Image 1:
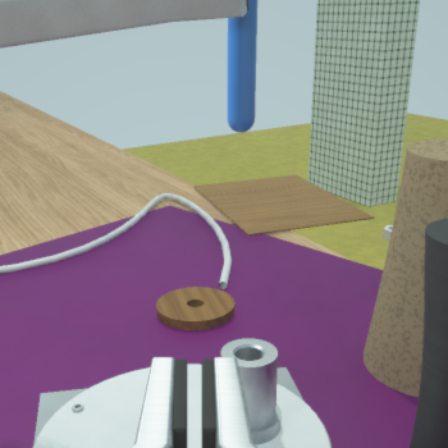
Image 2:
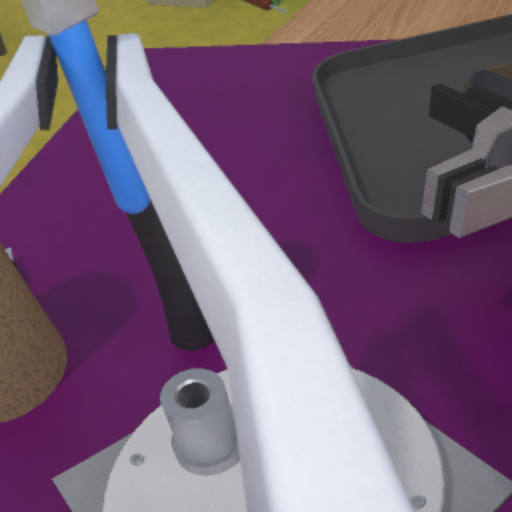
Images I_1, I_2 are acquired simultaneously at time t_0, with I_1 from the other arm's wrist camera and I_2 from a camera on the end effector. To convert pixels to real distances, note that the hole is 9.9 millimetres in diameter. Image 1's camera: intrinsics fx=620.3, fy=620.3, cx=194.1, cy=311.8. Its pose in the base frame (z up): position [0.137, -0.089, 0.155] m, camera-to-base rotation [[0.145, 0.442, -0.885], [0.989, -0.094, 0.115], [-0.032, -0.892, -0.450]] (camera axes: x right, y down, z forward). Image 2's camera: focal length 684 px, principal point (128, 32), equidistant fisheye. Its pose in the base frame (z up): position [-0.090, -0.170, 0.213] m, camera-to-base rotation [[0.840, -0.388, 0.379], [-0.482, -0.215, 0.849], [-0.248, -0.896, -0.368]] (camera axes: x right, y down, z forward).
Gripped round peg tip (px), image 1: (240, 132)
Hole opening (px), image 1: (249, 352)
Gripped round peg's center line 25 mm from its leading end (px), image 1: (242, 39)
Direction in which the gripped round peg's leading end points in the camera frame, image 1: [0.02, 0.92, 0.40]
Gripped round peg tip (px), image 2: (138, 209)
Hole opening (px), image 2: (192, 393)
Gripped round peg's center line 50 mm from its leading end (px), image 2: (63, 15)
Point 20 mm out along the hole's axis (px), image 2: (179, 353)
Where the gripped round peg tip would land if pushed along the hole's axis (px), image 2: (199, 399)
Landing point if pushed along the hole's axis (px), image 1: (240, 353)

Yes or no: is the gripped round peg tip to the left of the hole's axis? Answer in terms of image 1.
Yes

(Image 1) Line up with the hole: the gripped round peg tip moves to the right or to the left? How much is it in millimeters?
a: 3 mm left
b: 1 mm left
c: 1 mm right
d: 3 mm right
d

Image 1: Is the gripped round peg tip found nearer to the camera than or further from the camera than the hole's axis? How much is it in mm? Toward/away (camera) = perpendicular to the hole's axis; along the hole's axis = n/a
Nearer, 1 mm

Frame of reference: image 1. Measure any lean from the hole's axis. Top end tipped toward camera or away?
away

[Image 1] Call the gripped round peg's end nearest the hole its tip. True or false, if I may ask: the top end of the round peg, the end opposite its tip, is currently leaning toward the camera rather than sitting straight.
False

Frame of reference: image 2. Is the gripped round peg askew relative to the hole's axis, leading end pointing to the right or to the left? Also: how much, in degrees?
Right, 3°

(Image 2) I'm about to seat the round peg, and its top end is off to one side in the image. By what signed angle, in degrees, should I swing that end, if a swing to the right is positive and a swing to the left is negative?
3°
